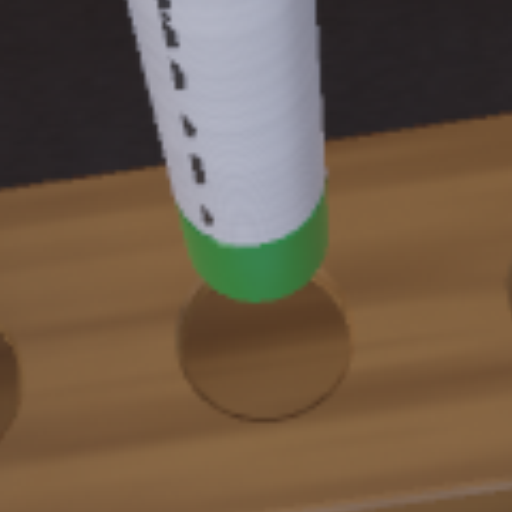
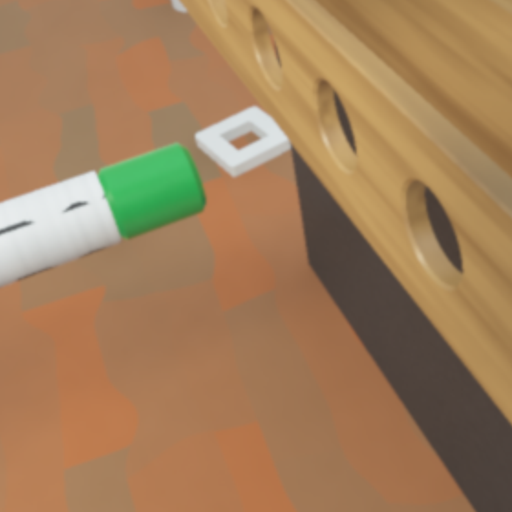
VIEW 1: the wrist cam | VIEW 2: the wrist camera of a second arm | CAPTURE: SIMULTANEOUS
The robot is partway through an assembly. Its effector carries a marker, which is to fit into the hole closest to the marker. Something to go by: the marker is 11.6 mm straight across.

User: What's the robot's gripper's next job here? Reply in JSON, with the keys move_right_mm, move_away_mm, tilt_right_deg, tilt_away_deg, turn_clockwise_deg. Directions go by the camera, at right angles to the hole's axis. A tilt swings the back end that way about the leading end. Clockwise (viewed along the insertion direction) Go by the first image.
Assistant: {"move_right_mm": -0.6, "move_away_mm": -0.5, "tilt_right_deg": 0, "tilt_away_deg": 0, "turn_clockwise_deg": 0}
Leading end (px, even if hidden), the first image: [257, 238]
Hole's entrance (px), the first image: [264, 334]
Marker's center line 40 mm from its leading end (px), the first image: [225, 21]
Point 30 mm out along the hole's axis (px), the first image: [248, 220]
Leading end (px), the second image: [195, 175]
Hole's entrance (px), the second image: [334, 126]
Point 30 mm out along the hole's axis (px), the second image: [160, 187]
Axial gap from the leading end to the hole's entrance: 24.2 mm
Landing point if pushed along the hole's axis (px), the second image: [332, 127]
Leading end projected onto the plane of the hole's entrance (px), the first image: [270, 328]
